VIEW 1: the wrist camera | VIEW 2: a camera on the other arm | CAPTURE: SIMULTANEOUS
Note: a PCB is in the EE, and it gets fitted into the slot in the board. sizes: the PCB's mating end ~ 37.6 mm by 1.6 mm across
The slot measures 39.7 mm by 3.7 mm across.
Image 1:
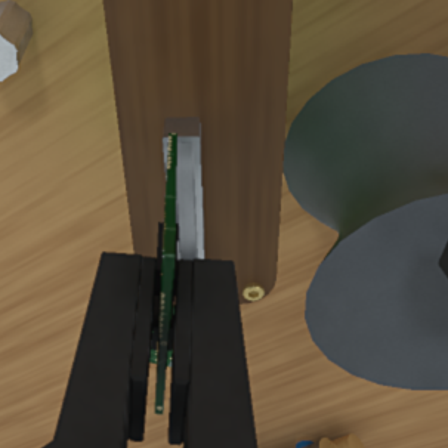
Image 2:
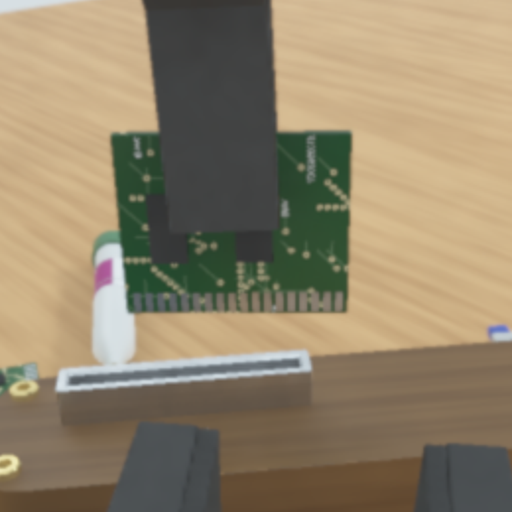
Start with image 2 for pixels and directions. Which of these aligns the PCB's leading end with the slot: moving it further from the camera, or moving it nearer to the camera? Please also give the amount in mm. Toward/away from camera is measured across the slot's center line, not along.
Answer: Nearer, 2.8 mm
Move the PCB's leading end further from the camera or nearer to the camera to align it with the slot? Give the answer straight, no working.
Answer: Nearer
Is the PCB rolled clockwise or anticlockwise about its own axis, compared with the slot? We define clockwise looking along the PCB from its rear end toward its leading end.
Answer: Clockwise
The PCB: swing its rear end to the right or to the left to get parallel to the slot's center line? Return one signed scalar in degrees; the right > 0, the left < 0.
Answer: -1
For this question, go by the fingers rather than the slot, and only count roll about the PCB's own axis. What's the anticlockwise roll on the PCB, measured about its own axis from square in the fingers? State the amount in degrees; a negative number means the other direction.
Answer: 0
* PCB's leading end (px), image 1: (168, 213)
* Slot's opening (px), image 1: (185, 220)
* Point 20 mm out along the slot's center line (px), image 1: (183, 290)
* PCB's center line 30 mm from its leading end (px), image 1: (163, 334)
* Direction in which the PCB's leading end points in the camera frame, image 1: [0.05, -0.59, 0.81]
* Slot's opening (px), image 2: (184, 370)
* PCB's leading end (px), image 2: (237, 311)
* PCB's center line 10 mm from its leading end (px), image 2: (235, 258)
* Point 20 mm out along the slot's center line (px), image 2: (174, 264)
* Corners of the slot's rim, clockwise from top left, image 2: (69, 373), (298, 355), (300, 366), (67, 385)
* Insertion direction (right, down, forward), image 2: [0.03, 0.88, 0.47]
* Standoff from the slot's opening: 9.1 mm
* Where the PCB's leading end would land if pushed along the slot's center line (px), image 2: (240, 357)
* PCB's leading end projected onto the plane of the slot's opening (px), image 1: (169, 184)
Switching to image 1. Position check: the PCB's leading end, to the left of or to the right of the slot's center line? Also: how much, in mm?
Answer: Left, 3.6 mm
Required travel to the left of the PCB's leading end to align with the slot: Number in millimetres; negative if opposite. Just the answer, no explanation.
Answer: -3.6
